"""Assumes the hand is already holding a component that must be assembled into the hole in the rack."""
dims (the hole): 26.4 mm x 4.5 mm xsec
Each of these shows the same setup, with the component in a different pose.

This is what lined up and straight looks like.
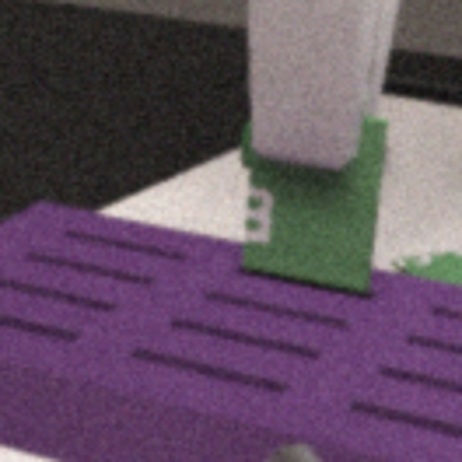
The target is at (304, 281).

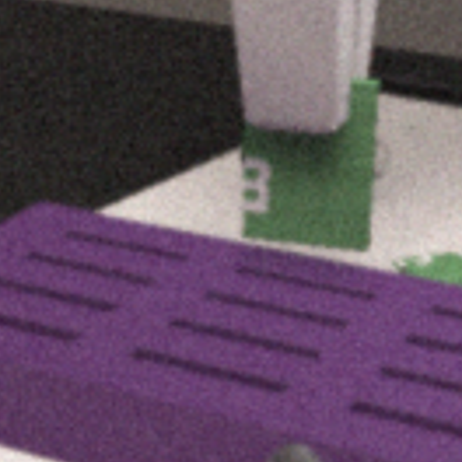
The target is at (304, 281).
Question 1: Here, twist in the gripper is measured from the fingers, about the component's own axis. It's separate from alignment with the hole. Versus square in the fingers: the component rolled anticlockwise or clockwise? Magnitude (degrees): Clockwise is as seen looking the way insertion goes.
5 deg anticlockwise

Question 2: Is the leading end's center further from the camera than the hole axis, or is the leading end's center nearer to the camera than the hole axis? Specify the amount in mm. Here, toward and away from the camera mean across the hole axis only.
7.6 mm further

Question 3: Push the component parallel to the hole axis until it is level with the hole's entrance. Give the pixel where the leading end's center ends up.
(302, 267)

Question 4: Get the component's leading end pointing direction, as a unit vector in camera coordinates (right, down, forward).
[0.02, 0.94, 0.33]

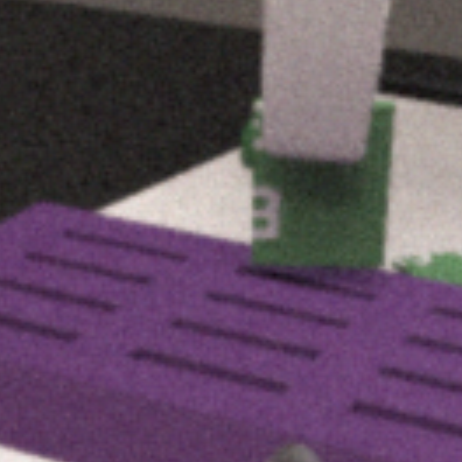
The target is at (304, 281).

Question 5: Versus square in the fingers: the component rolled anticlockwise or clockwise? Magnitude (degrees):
6 deg anticlockwise

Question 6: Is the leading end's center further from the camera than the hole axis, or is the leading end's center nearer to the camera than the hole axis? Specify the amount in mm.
0.2 mm nearer

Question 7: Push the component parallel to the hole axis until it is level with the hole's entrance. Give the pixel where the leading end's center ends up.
(315, 282)

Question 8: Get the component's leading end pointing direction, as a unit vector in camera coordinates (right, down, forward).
[0.05, 0.88, 0.47]

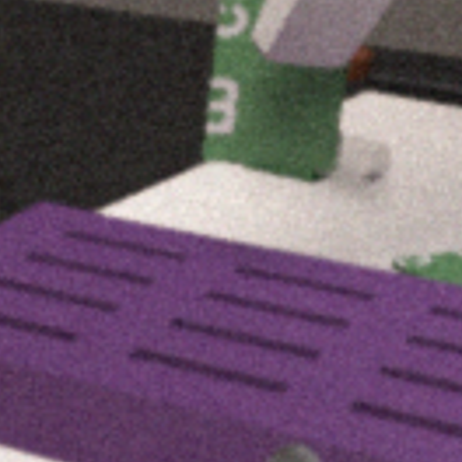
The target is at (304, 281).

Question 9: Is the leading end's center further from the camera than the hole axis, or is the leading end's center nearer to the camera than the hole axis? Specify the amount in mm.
4.2 mm further

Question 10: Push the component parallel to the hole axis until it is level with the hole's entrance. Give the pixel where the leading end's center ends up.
(258, 269)

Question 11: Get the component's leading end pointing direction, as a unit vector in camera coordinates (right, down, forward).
[-0.07, 0.93, 0.37]

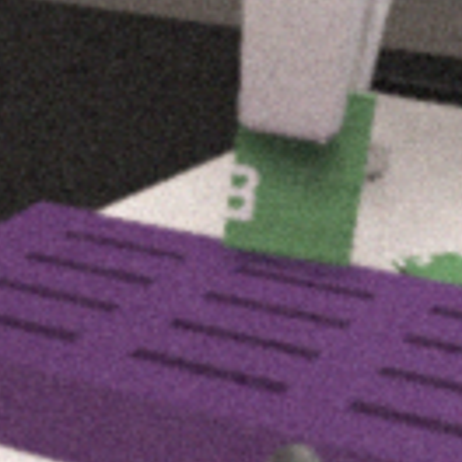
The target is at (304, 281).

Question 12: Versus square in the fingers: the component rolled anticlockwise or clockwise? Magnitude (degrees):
12 deg anticlockwise

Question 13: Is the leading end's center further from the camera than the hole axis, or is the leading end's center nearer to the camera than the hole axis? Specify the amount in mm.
5.3 mm further

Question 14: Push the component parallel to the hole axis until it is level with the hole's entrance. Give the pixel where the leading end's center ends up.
(284, 269)

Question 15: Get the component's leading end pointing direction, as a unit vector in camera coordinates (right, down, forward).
[-0.11, 0.97, 0.22]

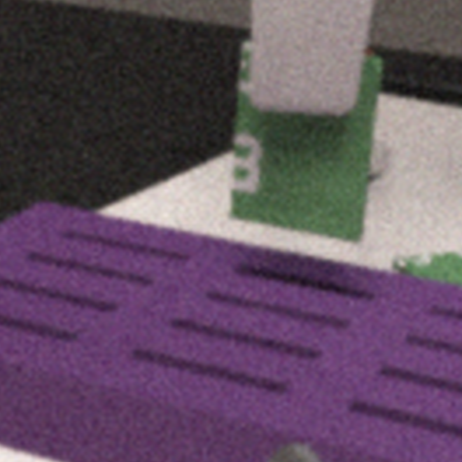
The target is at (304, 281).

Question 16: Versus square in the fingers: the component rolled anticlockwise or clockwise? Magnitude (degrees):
21 deg clockwise

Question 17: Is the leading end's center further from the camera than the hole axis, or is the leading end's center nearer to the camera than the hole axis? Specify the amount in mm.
8.7 mm nearer

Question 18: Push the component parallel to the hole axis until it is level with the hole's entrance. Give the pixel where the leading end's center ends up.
(288, 297)

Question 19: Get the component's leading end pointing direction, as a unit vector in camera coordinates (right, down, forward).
[-0.03, 0.93, 0.36]

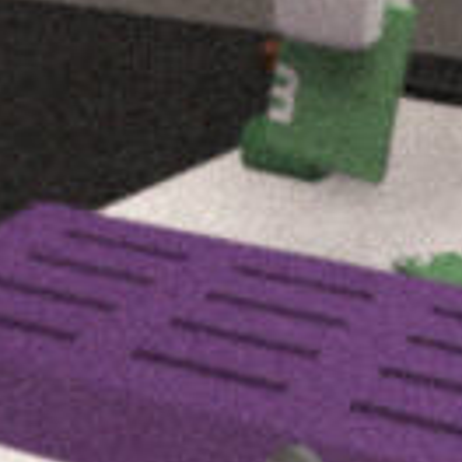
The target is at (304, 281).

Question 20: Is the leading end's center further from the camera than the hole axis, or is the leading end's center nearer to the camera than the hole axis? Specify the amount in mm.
3.3 mm further

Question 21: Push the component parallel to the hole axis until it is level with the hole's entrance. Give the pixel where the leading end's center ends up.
(310, 275)

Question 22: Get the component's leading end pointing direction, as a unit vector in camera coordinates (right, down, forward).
[-0.08, 0.89, 0.45]

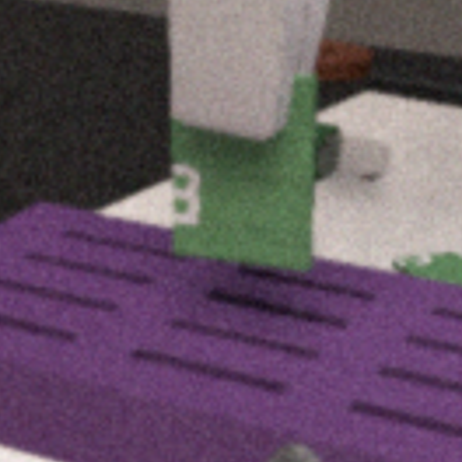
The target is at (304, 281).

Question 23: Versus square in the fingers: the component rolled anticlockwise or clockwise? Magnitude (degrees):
0 deg

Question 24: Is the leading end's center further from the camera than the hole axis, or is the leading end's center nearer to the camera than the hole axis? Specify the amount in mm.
26.6 mm nearer

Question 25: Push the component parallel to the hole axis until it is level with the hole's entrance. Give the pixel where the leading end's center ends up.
(235, 331)

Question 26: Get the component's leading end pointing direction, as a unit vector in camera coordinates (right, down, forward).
[0.03, 0.95, 0.32]
